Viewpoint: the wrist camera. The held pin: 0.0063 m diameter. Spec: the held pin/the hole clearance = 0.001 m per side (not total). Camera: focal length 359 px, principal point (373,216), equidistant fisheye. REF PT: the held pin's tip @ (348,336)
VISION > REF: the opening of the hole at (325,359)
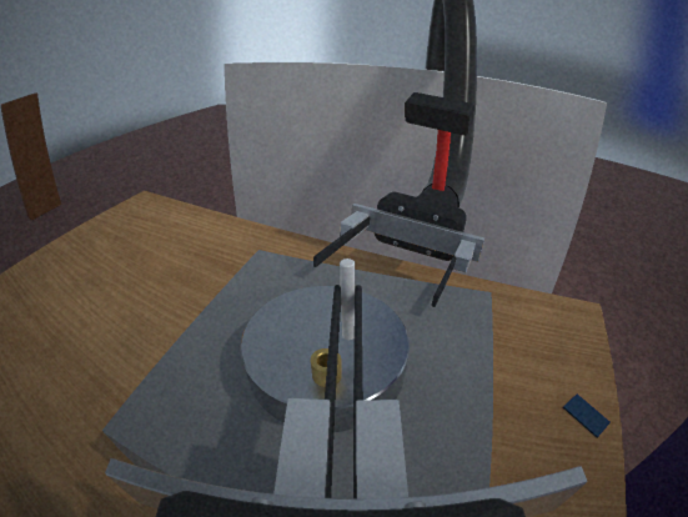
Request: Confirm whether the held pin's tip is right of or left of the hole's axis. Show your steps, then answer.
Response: Leading end at (348,336), hole at (325,359)
Gap along the axis ≈ 3.2 mm
Pushed straight in, it lands at (348,340)
Its miss has a component of 23.5 px right
Scale that way ≈ 2.07 px/mm
Offset = 23.5 / 2.07 = 11.4 mm
Answer: right

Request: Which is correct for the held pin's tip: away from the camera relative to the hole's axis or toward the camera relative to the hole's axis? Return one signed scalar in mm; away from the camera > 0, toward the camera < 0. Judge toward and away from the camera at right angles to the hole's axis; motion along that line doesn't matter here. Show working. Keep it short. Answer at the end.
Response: Leading end at (348,336), hole at (325,359)
Gap along the axis ≈ 3.2 mm
Pushed straight in, it lands at (348,340)
Its miss has a component of 18.7 px away from the camera
Scale that way ≈ 1.53 px/mm
Offset = 18.7 / 1.53 = 12.2 mm
Answer: +12.2

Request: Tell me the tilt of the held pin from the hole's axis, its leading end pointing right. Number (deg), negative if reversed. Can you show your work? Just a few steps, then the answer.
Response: Leading end at (348,336)
30 mm back along its center line: (347,288)
If it were straight, that would be at (349,289)
The difference has a component of 1.4 px left
At about 2.27 px/mm, that's 1.4 / 2.27 = 0.6 mm
Its rear end leans asin(0.6 / 30) = 1° that way, so its leading end points right
Answer: +1
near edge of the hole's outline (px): (325,366)
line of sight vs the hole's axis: 40 degrees
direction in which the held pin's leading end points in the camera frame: [-0.02, 0.90, 0.44]
